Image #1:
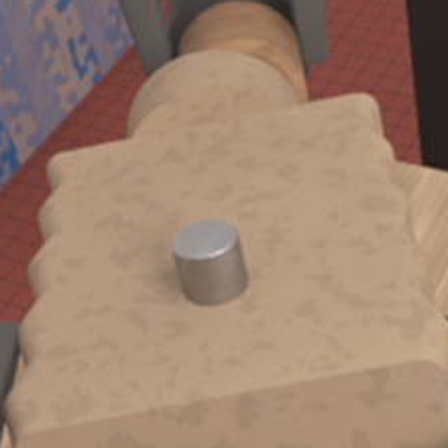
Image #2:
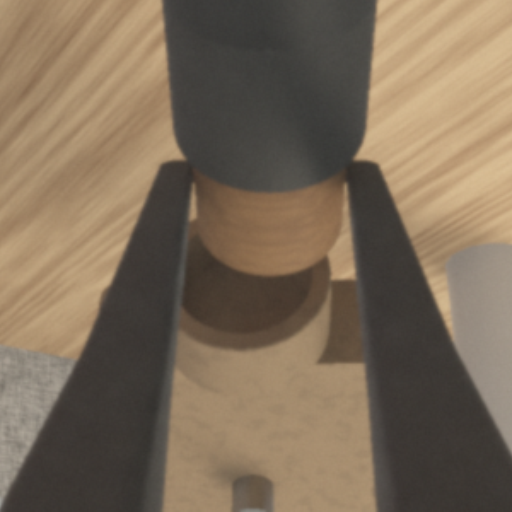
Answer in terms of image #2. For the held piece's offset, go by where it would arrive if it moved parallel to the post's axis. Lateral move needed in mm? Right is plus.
5.0 mm
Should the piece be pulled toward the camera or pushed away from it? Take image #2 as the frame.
pushed
